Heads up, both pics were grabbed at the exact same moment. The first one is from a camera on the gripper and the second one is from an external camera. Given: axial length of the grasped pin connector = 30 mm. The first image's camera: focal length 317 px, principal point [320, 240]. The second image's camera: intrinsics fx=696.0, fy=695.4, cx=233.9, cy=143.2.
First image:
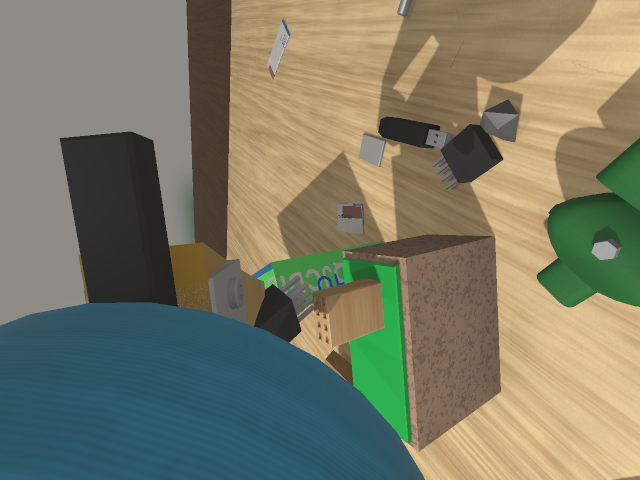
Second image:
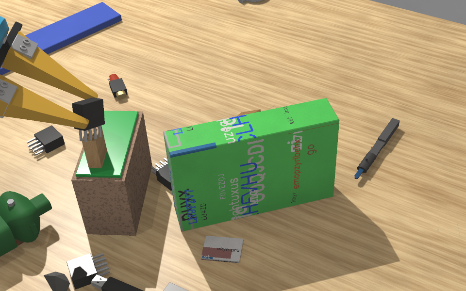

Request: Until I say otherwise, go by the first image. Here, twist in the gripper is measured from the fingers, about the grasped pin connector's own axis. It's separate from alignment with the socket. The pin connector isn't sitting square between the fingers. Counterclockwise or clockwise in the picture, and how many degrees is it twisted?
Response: Clockwise, 28°

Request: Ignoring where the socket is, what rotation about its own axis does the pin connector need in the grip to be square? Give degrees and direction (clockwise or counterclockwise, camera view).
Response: 28° counterclockwise
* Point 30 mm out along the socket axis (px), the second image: [84, 102]
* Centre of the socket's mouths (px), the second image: [91, 132]
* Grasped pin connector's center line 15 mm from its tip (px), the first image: [277, 316]
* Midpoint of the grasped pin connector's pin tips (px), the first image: [306, 292]
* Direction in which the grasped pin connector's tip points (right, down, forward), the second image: [0.02, 0.95, 0.30]

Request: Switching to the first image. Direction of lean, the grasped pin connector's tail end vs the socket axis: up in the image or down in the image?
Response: Down

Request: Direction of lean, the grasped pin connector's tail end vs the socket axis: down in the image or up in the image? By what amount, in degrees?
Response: 24 degrees down
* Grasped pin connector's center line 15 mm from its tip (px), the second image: [89, 119]
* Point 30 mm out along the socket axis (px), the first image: [250, 342]
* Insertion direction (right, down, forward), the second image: [0.04, 0.73, 0.68]
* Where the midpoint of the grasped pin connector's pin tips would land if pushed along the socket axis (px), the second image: [91, 142]
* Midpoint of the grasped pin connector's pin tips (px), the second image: [90, 138]

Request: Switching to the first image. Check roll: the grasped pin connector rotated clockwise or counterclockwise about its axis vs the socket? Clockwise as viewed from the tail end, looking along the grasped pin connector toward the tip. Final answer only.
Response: Clockwise

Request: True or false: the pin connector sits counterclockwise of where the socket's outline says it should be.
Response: False.
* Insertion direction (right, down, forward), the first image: [0.84, -0.14, 0.53]
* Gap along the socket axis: 4 mm

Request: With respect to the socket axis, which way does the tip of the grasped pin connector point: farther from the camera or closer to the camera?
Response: Closer

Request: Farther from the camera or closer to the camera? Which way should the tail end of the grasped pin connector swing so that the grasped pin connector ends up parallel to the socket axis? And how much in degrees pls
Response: 9 degrees closer
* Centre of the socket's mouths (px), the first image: [321, 319]
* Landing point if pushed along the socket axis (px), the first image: [314, 290]
